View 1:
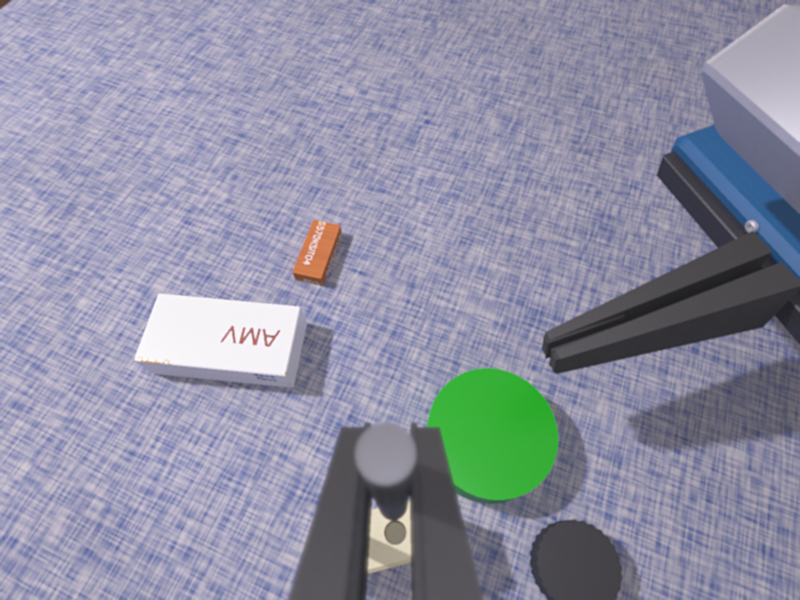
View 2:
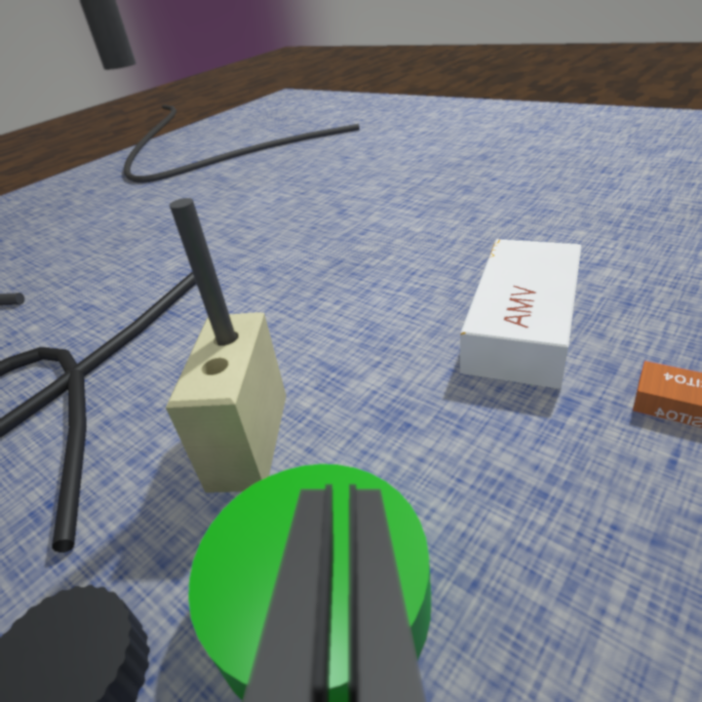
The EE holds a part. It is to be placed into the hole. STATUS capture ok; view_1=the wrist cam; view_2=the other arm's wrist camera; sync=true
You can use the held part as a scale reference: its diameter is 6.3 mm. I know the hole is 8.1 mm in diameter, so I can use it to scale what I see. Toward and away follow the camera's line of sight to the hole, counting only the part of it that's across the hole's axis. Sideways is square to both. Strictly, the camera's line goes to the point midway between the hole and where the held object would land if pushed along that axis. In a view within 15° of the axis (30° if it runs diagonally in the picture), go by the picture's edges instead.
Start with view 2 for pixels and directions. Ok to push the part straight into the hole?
Not yet. Move the part 2.6 mm to the left and 2.3 mm further from the camera. Then push it straight in.
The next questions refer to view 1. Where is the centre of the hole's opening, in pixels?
[395, 532]
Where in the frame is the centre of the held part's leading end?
[393, 504]
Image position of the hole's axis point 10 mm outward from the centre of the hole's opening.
[395, 531]
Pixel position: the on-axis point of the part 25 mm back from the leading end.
[391, 491]
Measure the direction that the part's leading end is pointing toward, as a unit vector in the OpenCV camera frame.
[0.00, 0.46, 0.89]
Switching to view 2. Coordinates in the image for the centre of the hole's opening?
[215, 366]
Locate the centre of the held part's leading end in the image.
[120, 66]
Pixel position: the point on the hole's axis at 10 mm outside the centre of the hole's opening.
[205, 338]
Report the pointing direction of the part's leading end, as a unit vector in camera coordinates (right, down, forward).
[0.11, 0.78, 0.61]
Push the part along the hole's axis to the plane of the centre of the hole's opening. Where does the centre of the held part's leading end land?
[225, 367]
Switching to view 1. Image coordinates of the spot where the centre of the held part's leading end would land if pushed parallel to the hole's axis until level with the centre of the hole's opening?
[395, 521]
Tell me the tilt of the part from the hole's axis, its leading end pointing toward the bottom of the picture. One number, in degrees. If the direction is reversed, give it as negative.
1
